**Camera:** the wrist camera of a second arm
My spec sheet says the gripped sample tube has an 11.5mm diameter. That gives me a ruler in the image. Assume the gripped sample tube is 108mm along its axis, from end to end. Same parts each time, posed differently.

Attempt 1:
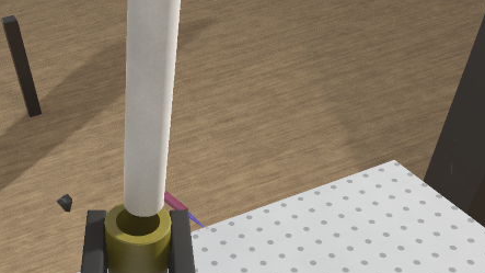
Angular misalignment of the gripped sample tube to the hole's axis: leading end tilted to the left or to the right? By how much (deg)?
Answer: 2° left

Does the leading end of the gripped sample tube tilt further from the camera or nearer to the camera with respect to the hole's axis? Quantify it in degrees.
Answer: 5° nearer

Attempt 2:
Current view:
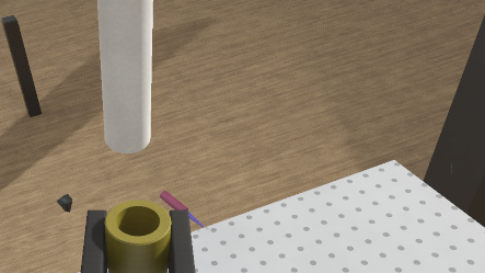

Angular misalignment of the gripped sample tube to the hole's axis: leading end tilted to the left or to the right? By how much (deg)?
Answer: 0°

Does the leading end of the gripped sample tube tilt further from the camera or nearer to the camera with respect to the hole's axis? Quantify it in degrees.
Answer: 0°

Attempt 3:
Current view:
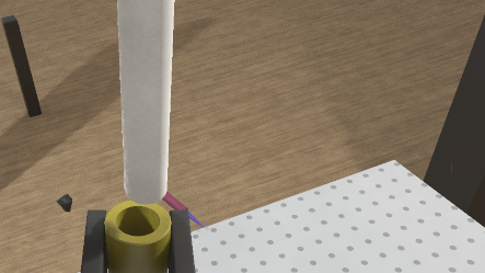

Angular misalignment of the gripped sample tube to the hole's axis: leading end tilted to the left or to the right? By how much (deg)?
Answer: 1° right

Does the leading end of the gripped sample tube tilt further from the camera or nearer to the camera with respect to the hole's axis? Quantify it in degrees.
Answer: 2° further

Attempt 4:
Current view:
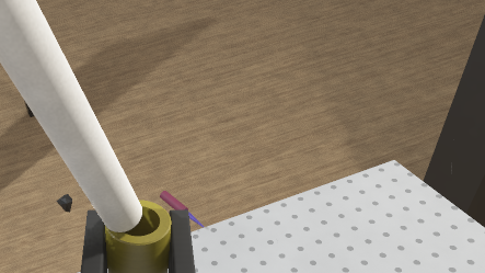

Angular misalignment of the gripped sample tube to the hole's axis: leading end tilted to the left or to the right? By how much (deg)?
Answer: 18° right

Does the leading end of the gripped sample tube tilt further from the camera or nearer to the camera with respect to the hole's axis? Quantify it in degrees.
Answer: 12° further

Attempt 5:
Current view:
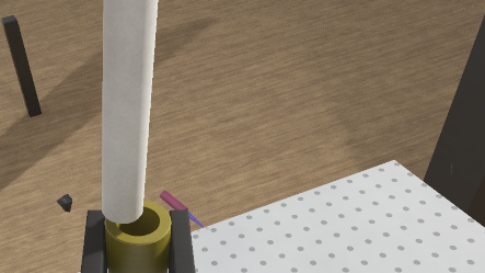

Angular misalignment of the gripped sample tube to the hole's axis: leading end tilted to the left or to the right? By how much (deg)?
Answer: 3° left

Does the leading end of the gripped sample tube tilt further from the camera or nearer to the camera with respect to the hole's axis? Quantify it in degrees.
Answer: 5° nearer

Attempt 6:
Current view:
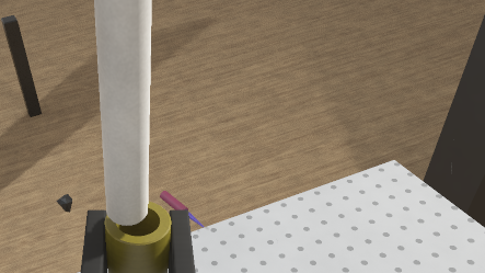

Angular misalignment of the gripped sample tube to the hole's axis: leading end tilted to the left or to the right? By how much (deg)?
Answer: 0°

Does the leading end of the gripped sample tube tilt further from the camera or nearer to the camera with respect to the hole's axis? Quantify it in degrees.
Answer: 0°

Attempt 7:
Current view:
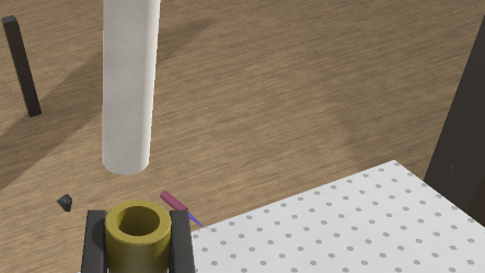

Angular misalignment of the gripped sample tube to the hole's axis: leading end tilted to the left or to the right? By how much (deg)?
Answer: 3° left

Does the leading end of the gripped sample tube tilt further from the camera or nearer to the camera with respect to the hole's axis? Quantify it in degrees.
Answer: 7° nearer

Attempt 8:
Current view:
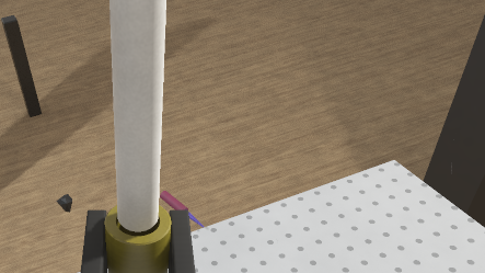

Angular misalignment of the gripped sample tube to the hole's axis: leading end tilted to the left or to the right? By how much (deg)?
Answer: 0°

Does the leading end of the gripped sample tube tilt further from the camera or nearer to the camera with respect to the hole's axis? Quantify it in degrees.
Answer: 0°
